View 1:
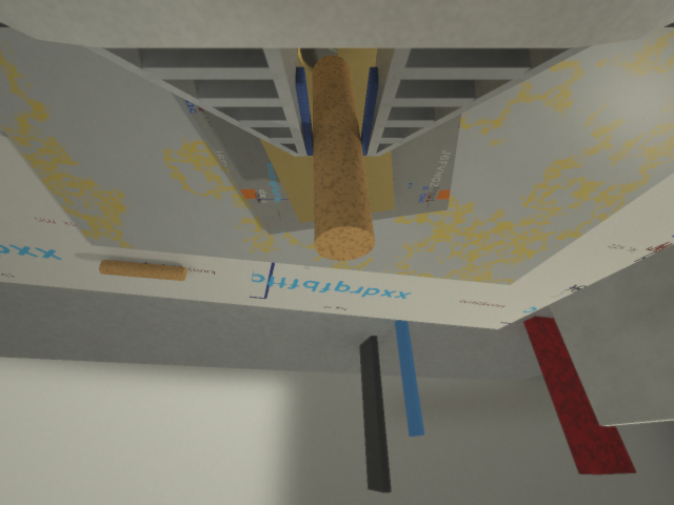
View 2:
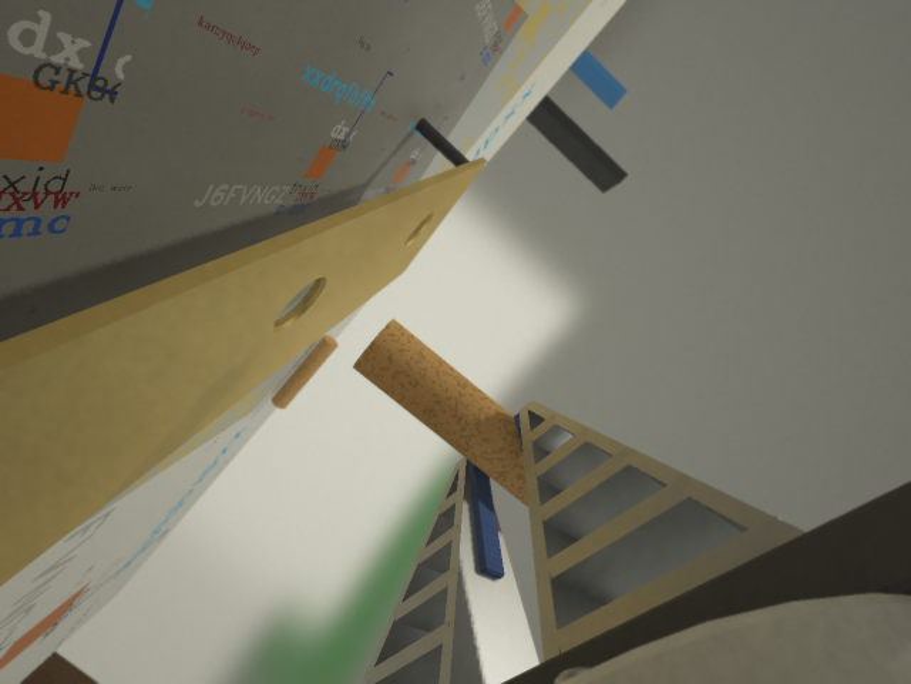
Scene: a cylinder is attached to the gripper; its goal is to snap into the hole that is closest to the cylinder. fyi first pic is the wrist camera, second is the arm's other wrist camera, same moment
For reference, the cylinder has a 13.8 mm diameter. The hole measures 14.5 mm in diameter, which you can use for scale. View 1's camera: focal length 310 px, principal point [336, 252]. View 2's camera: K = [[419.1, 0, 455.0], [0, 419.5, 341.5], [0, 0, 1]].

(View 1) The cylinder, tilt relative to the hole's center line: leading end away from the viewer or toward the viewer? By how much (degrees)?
1° toward

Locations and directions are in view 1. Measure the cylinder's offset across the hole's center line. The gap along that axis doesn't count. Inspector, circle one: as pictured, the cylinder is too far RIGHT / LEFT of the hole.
Right

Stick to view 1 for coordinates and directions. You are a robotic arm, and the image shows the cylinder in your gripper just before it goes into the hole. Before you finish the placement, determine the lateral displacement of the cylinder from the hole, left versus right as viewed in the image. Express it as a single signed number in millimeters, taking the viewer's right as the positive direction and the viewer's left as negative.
+4.8 mm

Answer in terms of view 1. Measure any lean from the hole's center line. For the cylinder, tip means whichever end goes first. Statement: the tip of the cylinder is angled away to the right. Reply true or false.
false

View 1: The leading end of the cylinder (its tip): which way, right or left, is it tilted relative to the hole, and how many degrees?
Left, 2°

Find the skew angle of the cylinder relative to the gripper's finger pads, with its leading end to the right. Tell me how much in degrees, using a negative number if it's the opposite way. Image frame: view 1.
-3
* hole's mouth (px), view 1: [319, 52]
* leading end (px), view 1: [331, 76]
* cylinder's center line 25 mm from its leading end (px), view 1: [335, 119]
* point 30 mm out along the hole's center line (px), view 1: [317, 95]
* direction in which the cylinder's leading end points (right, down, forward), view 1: [-0.05, -0.84, 0.54]
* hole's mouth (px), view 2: [300, 304]
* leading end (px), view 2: [373, 342]
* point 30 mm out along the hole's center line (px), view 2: [403, 394]
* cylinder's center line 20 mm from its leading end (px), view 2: [444, 400]
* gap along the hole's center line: 17.5 mm
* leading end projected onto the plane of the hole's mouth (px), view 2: [311, 289]
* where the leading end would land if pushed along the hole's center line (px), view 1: [331, 52]

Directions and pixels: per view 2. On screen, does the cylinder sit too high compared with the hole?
Yes
